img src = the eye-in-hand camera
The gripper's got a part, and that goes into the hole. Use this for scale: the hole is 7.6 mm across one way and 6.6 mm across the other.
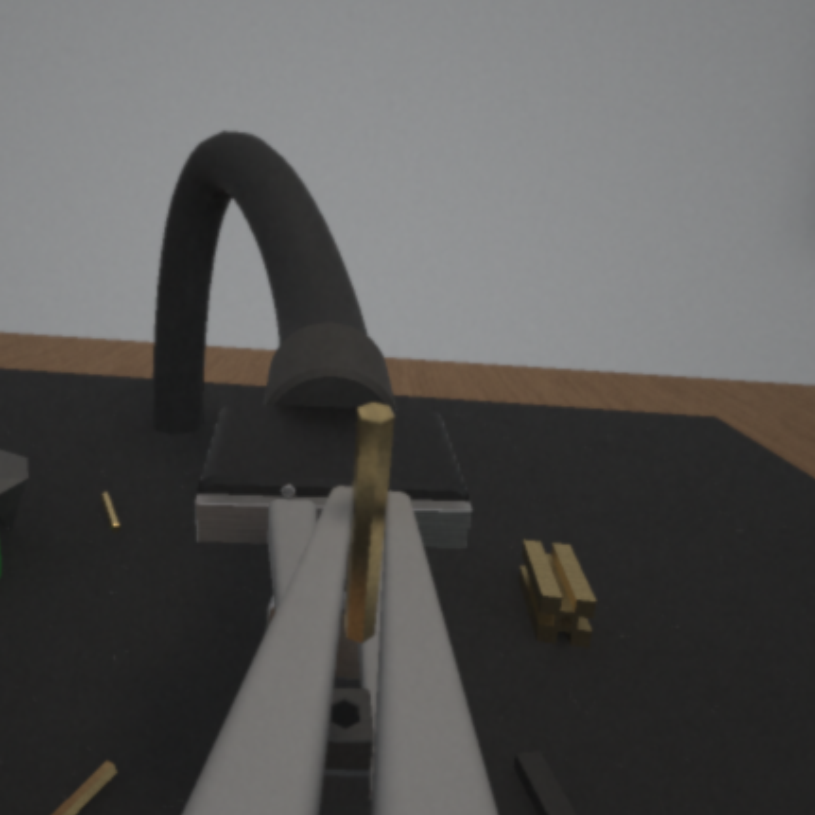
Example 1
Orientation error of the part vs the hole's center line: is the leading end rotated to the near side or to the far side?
Far side

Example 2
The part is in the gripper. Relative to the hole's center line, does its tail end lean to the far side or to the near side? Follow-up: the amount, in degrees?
2 degrees to the near side

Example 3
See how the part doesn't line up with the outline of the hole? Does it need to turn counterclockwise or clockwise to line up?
clockwise

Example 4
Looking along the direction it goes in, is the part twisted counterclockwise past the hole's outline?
Yes.

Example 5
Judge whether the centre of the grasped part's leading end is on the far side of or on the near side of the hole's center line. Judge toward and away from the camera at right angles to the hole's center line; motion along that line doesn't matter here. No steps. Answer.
Far side

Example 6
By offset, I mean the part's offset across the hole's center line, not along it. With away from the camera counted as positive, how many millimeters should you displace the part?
-2 mm
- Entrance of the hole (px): x=344, y=712
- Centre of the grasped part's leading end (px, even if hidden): x=359, y=631
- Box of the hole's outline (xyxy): [330, 699, 359, 726]
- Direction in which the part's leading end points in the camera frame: [-0.03, 0.91, 0.41]
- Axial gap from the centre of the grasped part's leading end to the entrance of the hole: 23 mm
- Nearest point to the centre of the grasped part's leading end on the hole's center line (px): x=350, y=637
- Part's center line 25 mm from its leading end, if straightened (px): x=366, y=540
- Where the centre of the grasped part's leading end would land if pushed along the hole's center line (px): x=353, y=706
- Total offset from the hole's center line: 3 mm
